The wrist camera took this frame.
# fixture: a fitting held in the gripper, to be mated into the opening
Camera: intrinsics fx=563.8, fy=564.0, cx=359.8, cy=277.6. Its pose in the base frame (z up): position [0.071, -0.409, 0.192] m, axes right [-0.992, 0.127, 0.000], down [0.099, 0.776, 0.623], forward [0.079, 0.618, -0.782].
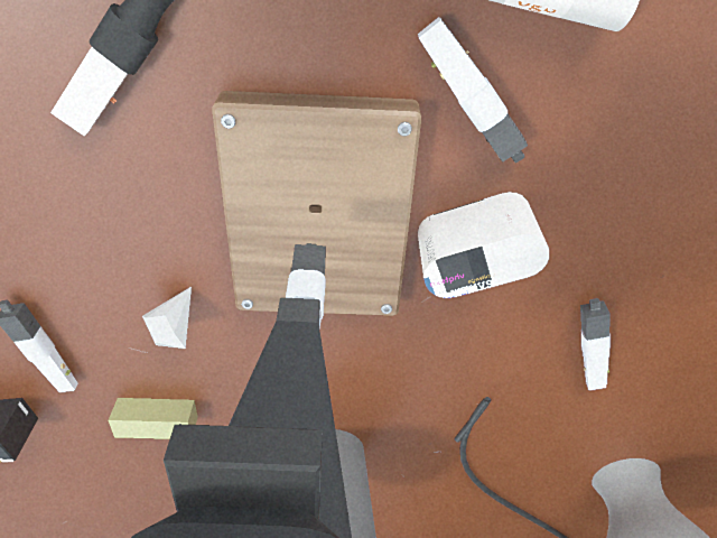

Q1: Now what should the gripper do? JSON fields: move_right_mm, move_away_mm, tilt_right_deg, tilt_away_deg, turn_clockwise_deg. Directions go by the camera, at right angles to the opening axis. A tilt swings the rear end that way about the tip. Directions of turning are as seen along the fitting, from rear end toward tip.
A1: {"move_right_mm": 0.0, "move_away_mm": 0.0, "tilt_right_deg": 0, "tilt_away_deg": 0, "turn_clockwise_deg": -1}
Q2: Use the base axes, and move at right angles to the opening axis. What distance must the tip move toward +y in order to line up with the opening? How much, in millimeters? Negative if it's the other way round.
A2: 0.0
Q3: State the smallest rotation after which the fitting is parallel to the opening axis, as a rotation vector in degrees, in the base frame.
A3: [0, 0, 0]
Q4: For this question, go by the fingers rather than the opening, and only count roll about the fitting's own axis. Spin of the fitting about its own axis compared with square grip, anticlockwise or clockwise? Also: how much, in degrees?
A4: Unclear from this view: somewhere between 13.0 degrees clockwise and 15.0 degrees anticlockwise. I'd look again from closer, or from another side.
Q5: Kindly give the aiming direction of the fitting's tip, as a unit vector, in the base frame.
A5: [0.00, 0.00, -1.00]
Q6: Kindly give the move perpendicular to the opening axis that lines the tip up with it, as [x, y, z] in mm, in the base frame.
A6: [0.0, 0.0, 0.0]
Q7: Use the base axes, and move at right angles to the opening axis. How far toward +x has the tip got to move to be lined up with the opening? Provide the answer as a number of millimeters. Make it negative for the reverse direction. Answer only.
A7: 0.0
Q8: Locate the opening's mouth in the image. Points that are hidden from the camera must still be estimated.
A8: (315, 209)
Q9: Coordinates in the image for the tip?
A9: (311, 247)
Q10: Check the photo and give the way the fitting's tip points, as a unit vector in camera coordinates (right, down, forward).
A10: [0.00, -0.62, 0.78]
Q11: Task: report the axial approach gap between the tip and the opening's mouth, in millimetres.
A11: 24.2 mm
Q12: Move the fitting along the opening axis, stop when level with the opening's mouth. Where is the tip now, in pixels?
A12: (315, 209)
